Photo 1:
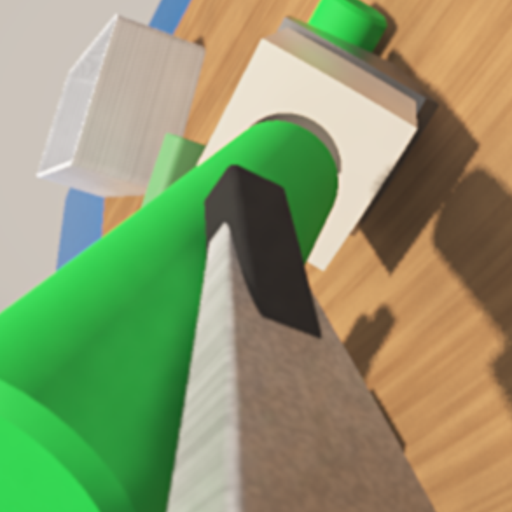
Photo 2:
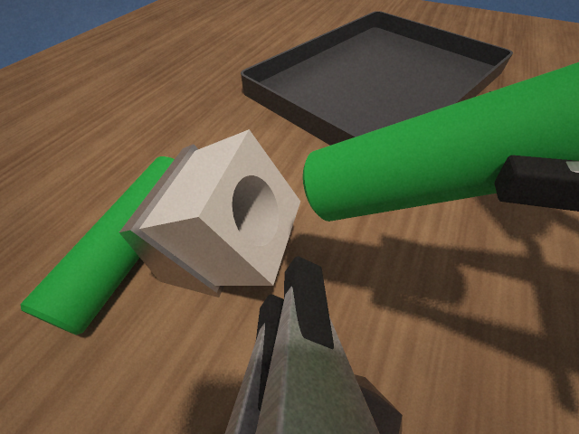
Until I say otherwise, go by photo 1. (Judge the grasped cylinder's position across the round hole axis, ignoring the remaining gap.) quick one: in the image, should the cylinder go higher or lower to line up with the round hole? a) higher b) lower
b

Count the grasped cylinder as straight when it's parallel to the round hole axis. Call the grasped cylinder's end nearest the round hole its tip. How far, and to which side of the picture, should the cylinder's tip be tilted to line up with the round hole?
2° to the left

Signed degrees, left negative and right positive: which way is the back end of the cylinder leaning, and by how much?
-2°

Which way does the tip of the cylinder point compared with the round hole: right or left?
Right

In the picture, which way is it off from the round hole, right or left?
right

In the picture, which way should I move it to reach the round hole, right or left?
left

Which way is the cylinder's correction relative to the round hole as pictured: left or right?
Left
